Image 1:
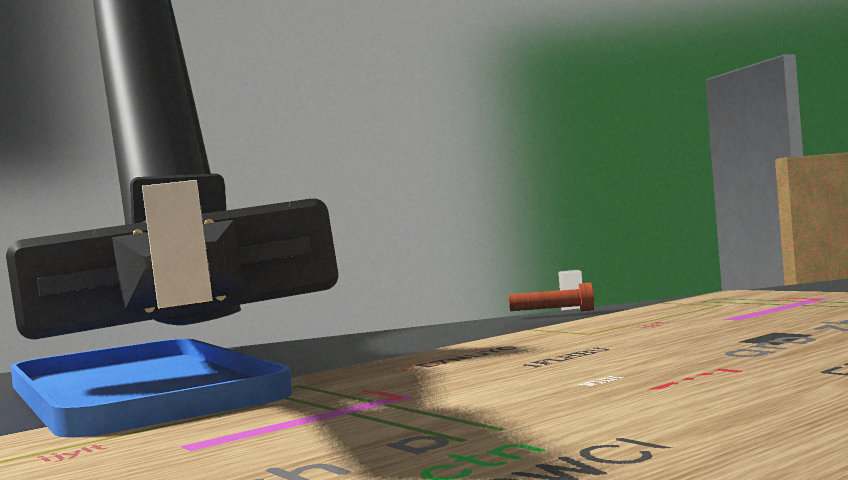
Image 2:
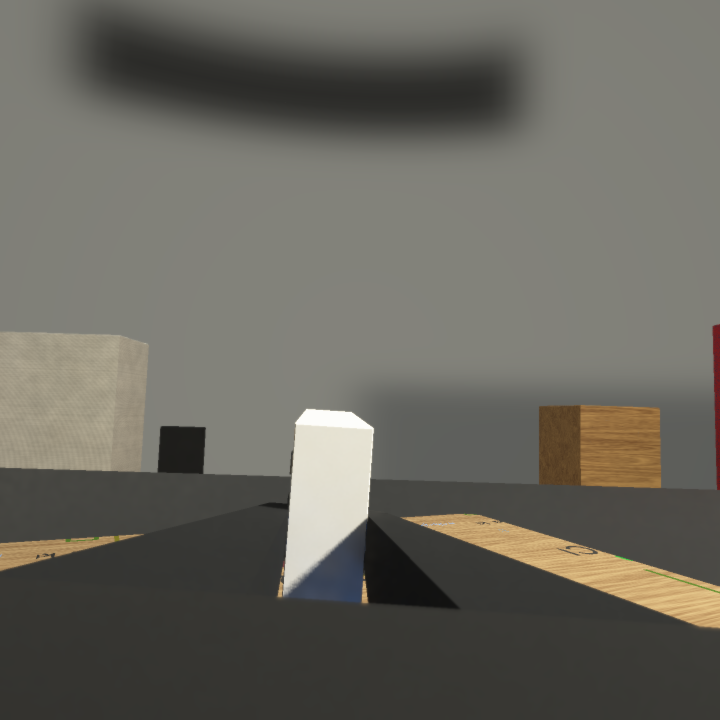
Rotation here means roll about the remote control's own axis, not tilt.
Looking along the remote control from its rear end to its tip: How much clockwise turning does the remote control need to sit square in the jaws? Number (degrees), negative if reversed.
1
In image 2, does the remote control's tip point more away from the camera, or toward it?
Away
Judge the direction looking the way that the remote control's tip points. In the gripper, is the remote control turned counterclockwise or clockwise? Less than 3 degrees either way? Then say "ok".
ok
